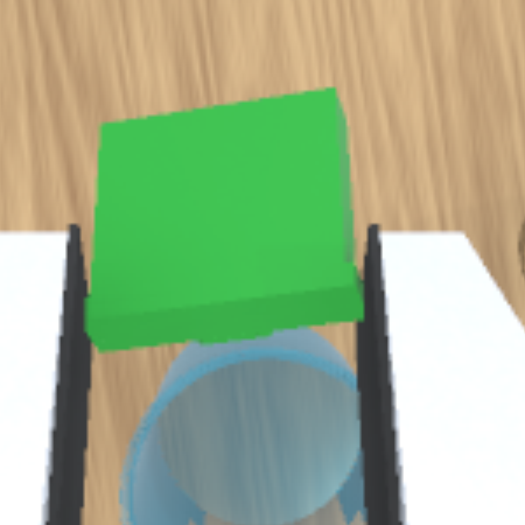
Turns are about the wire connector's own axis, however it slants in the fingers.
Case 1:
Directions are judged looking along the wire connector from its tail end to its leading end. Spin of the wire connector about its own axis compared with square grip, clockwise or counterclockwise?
Counterclockwise
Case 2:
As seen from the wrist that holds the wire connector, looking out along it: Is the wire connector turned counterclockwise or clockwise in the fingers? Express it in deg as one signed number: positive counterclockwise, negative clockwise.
15
